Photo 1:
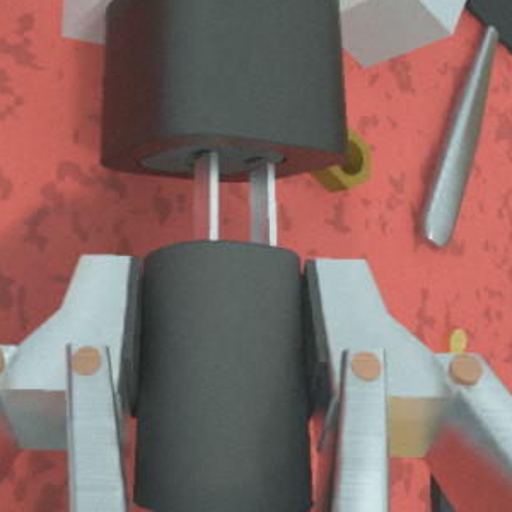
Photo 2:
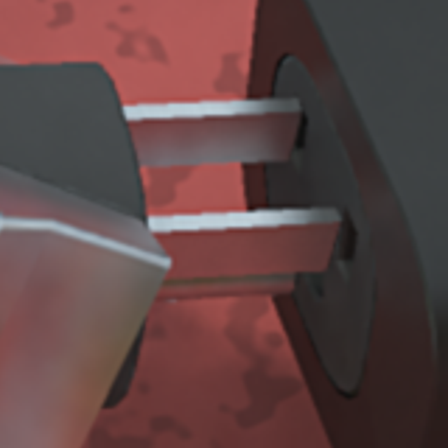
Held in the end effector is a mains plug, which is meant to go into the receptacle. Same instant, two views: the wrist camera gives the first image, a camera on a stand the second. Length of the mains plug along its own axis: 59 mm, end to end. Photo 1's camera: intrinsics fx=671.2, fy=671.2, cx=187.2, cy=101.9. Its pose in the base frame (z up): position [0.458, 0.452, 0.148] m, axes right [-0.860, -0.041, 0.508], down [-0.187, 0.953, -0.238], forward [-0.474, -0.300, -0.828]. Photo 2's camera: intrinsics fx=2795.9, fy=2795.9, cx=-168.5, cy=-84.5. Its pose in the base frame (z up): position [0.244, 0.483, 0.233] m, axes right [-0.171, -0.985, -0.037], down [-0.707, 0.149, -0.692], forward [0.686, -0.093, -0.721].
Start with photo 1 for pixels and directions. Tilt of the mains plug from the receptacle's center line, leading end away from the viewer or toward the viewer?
away
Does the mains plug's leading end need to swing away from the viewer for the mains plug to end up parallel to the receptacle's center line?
no
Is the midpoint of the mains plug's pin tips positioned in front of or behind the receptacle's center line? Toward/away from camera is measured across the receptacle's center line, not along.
in front
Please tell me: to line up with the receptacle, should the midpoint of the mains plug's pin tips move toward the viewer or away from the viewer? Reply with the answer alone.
away
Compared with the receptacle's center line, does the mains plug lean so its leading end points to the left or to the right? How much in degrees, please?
0°
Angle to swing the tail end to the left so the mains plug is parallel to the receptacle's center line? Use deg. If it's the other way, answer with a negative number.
0
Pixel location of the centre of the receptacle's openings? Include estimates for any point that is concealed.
[210, 161]
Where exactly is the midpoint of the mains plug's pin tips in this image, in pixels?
[220, 168]
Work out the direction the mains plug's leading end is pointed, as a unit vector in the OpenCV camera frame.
[0.02, -0.91, 0.42]
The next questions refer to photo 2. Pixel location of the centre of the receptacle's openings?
[316, 226]
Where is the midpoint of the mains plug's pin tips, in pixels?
[304, 222]
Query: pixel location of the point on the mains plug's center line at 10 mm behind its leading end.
[193, 228]
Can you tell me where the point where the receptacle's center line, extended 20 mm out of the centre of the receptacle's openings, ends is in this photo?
[98, 270]
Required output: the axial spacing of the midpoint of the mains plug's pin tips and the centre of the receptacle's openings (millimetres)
1.7 mm
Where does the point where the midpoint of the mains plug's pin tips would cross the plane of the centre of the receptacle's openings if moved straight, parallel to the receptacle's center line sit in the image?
[322, 219]
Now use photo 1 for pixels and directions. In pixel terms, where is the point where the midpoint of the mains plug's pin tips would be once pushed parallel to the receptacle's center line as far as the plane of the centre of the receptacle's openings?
[220, 160]
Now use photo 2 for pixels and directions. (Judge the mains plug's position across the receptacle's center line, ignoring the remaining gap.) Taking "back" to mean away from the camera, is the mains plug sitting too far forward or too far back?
too far forward
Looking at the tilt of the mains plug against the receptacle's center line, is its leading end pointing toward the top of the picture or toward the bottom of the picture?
down
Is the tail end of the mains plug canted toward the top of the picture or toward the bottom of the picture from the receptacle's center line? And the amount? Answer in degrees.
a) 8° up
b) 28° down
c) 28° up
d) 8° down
a
